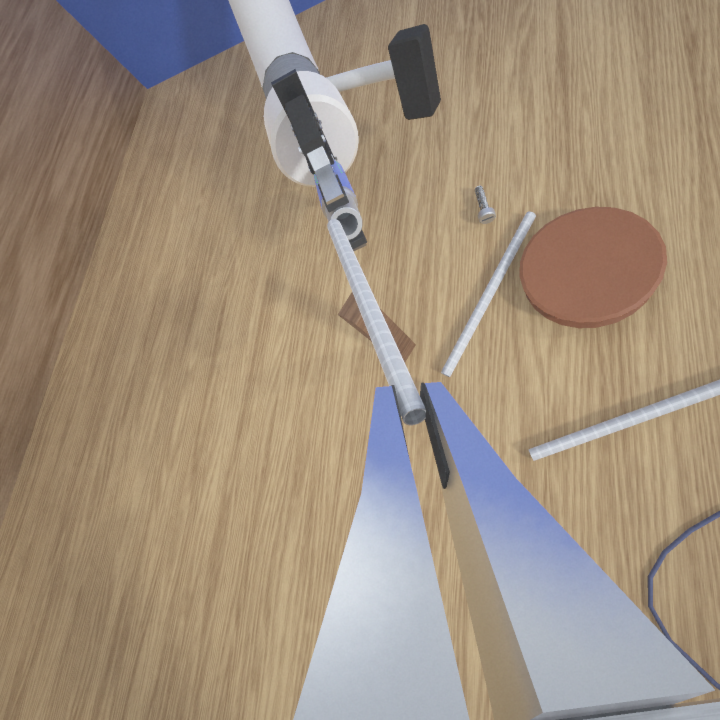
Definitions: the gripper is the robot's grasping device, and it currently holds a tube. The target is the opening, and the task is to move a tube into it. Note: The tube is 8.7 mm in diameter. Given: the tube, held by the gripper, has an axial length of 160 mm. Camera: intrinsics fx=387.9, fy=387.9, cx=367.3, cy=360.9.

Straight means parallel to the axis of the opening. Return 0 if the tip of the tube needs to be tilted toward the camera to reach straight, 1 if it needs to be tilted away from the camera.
1

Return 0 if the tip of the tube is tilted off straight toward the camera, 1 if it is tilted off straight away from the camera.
0

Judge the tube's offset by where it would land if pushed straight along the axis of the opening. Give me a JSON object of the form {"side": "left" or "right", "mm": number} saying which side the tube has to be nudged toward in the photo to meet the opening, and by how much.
{"side": "right", "mm": 8.0}

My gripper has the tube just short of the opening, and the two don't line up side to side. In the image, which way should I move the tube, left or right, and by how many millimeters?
Right, 8.0 mm

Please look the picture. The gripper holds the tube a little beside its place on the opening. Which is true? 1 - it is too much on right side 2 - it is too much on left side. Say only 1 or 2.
2

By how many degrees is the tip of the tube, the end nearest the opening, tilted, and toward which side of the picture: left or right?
3.0° to the left

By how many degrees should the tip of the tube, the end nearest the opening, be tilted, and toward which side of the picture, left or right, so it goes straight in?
3.0° to the right

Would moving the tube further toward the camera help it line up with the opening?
No
